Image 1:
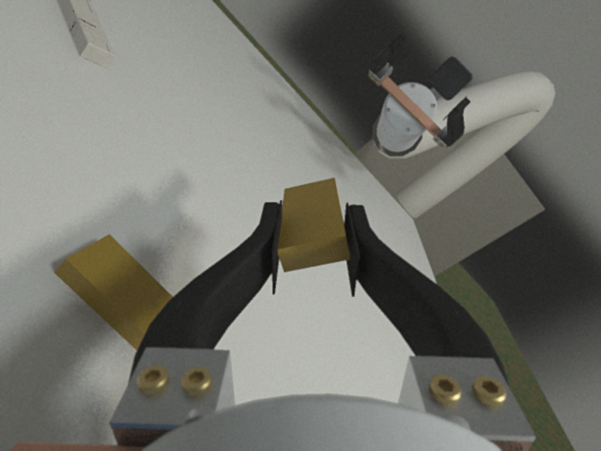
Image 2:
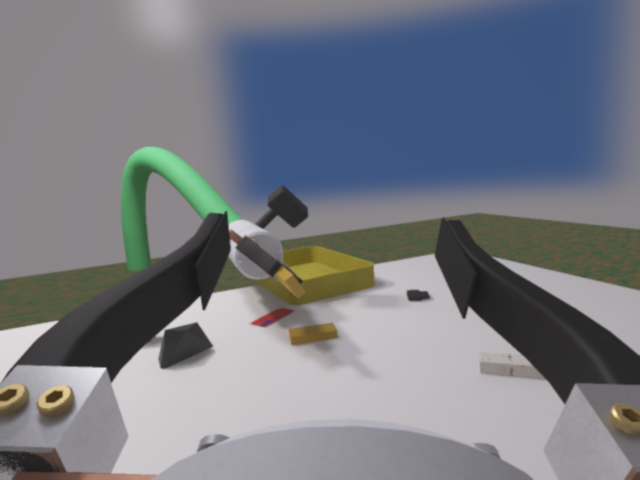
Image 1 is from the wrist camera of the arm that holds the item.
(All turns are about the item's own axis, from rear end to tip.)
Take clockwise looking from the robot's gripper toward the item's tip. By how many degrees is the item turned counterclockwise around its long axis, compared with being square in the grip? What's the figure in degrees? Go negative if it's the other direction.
15
